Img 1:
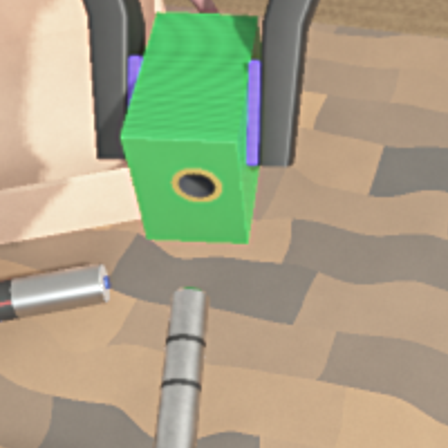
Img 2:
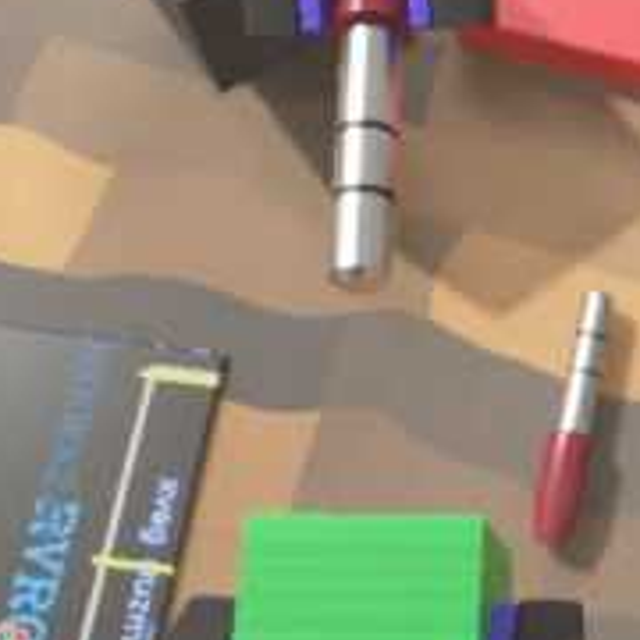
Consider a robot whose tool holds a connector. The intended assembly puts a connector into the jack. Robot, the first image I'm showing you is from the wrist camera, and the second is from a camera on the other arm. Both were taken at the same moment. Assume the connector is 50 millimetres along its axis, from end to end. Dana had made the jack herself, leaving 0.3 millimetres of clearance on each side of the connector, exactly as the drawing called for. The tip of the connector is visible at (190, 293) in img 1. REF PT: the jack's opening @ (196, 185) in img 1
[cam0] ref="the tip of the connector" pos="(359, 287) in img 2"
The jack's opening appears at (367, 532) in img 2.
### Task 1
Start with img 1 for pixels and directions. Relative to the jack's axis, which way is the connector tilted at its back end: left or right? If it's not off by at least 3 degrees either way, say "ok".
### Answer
Right
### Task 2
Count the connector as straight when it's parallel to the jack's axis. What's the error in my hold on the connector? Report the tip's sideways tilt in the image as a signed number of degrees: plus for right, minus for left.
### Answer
-4°
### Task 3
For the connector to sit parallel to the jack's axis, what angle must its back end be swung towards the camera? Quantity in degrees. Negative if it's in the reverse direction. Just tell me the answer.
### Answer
6
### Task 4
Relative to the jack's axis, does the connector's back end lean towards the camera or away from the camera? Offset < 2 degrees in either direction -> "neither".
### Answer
Away
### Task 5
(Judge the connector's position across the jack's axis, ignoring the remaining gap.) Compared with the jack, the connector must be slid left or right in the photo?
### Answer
Left
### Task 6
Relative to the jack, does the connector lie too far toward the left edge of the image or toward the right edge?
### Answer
It lies too far toward the right edge.
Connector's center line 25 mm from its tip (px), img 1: (175, 439)
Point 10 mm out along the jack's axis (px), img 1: (188, 227)
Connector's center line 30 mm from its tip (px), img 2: (372, 34)
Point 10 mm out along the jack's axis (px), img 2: (375, 426)
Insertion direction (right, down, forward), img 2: [-0.01, 0.94, -0.34]
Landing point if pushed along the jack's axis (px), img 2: (339, 531)
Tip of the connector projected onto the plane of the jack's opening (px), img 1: (211, 186)
